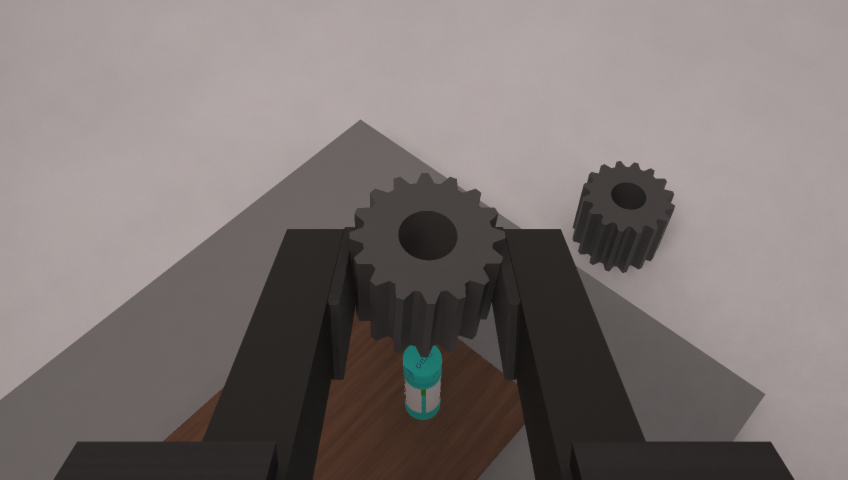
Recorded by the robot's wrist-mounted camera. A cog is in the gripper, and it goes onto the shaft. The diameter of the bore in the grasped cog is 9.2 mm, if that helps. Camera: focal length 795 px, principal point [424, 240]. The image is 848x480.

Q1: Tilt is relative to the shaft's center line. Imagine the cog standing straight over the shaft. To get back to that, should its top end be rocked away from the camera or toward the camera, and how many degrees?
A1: Away from the camera, 2 degrees.

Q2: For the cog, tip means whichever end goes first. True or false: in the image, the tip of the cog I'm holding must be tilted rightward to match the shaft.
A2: True

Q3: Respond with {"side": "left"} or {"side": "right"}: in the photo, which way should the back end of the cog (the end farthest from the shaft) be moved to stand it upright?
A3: {"side": "left"}
